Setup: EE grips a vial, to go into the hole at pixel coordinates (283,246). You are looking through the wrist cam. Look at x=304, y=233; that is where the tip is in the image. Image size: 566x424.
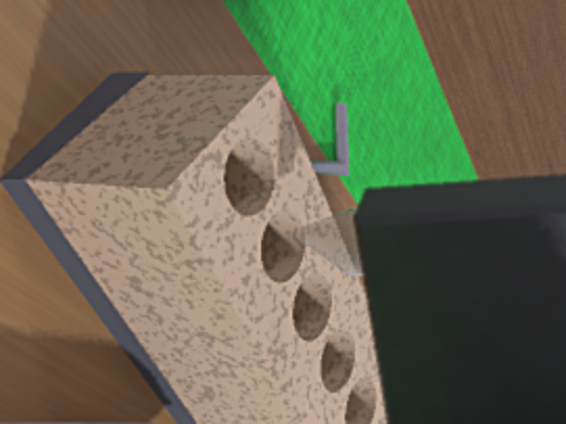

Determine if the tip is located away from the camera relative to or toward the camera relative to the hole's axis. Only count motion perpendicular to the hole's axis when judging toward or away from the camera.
Toward
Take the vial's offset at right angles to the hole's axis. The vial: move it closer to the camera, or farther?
Farther
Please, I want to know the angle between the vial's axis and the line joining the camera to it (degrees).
53°
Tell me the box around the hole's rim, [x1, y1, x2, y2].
[260, 209, 305, 282]
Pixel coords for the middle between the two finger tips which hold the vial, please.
x=515, y=260
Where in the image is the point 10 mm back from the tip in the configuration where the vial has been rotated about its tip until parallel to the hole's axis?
x=340, y=236
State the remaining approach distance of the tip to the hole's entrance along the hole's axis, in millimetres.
11 mm
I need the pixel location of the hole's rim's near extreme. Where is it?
x=261, y=244
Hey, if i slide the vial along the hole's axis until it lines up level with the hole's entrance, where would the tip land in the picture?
x=266, y=230
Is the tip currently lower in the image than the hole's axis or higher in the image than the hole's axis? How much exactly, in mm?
Higher, 4 mm
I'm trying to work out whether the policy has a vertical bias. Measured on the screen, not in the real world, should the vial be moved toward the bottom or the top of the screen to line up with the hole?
Bottom
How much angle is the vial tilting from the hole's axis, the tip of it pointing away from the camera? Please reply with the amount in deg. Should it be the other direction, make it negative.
3
